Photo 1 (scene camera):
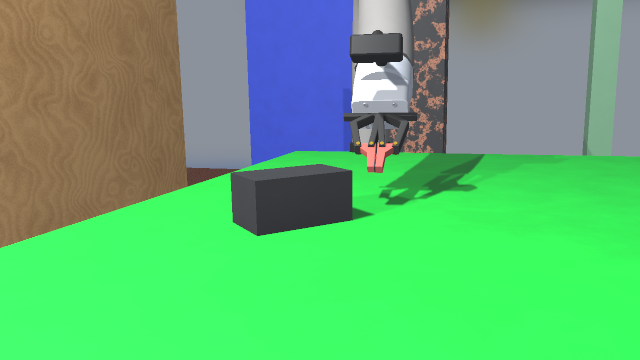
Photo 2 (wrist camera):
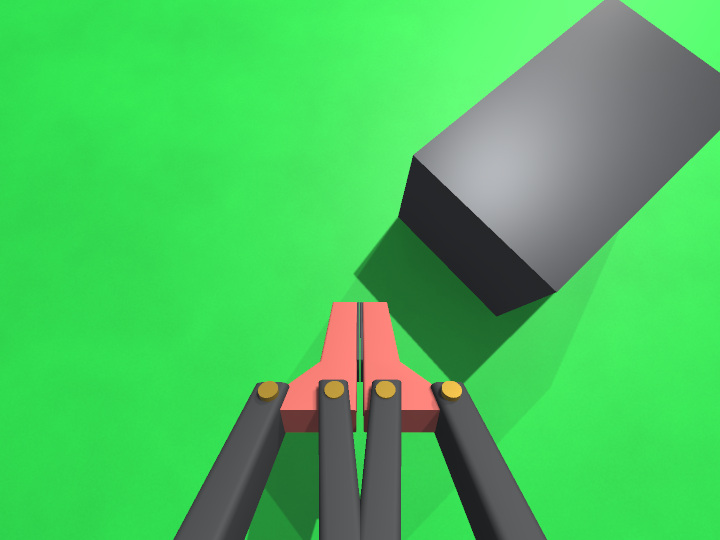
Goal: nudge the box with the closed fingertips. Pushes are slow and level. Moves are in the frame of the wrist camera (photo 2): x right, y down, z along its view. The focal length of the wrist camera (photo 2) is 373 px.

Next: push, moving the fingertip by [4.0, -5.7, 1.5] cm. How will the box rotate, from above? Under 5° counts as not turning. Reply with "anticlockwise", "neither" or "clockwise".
clockwise

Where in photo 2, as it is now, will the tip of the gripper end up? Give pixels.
[474, 148]

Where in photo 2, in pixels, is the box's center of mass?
[550, 165]

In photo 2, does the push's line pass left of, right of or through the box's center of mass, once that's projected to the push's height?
Left of it
